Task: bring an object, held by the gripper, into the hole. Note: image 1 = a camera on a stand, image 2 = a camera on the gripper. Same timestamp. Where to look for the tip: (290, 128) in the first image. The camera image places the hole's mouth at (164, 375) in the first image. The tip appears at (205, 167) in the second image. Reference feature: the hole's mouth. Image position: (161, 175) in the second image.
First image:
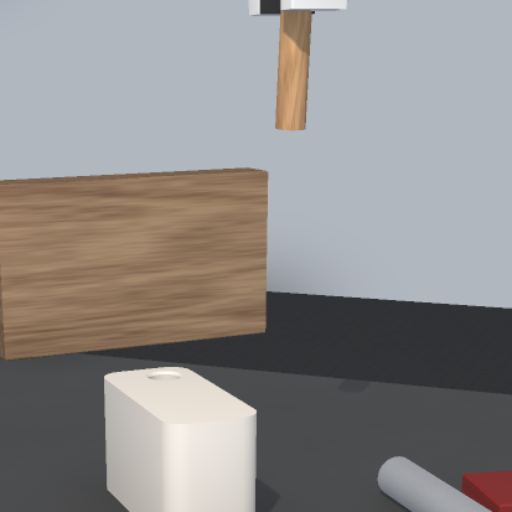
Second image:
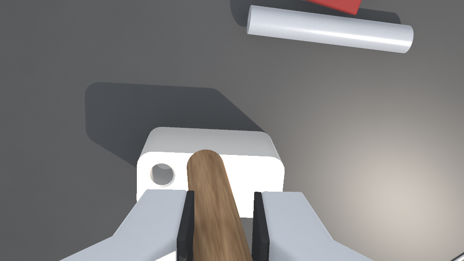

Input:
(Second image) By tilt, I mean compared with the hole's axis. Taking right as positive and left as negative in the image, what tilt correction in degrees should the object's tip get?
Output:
4°

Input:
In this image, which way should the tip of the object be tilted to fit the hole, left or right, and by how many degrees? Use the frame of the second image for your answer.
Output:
Right, 4 degrees

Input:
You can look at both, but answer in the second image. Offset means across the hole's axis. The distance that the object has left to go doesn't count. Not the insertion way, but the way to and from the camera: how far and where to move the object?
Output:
40.1 mm farther from the camera

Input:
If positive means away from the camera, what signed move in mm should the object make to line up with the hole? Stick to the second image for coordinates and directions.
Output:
+40.1 mm
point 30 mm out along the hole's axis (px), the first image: (163, 291)
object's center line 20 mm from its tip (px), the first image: (293, 64)
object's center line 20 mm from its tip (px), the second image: (211, 200)
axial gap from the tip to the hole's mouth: 84.6 mm
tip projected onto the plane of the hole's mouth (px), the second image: (205, 98)
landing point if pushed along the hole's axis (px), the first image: (284, 377)

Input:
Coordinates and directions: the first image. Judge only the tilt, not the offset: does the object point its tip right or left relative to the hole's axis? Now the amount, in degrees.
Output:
1° left

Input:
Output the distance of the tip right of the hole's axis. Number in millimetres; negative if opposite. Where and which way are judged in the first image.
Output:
+42.5

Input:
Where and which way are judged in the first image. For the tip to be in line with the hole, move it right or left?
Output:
left
